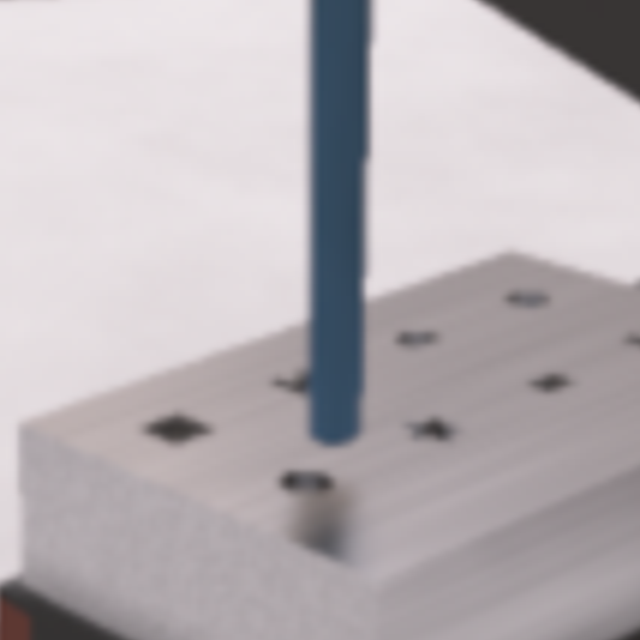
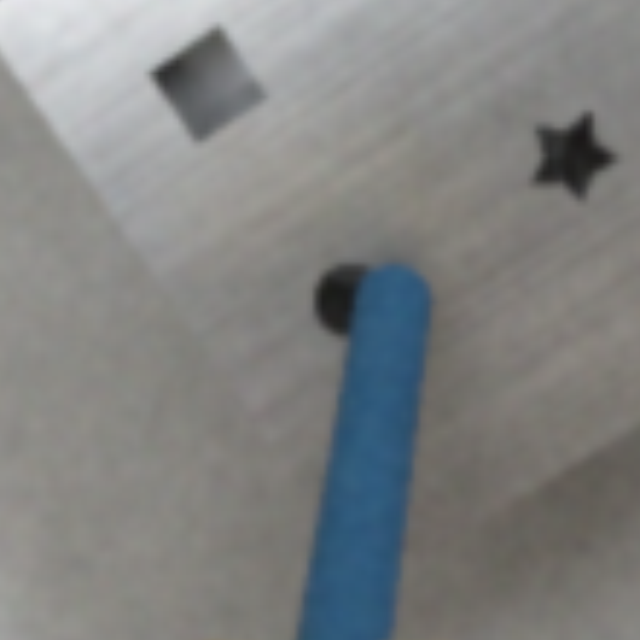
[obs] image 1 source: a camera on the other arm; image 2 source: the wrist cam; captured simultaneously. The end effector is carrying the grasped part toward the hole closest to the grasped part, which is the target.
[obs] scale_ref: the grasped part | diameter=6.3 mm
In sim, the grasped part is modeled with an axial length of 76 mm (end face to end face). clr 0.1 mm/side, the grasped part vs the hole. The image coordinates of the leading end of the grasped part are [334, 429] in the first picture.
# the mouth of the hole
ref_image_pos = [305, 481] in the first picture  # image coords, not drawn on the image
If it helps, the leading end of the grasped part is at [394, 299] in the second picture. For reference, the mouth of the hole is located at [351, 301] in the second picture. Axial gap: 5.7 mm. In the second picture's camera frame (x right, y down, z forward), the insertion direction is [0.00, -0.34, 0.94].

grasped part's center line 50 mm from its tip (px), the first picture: [340, 36]
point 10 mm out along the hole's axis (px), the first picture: [309, 401]
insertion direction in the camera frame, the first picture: [0.05, 0.88, 0.47]
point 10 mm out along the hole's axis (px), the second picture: [352, 328]
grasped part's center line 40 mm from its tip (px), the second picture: [353, 574]
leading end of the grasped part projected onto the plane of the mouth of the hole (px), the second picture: [392, 284]
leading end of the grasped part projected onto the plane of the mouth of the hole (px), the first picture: [332, 474]
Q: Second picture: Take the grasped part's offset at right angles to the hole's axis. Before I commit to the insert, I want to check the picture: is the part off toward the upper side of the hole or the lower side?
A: It's off toward the upper side in the picture.
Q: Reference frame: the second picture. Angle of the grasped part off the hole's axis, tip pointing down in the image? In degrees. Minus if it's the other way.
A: -15
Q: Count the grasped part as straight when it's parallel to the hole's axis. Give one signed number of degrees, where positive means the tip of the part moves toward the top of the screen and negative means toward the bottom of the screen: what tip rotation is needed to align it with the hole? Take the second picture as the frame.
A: -15
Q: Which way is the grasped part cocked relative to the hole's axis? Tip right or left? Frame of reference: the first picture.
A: right
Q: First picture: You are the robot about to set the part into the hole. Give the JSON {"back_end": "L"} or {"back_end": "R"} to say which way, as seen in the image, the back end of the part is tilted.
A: {"back_end": "L"}
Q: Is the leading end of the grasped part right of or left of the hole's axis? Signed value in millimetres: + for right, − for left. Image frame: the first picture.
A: 3
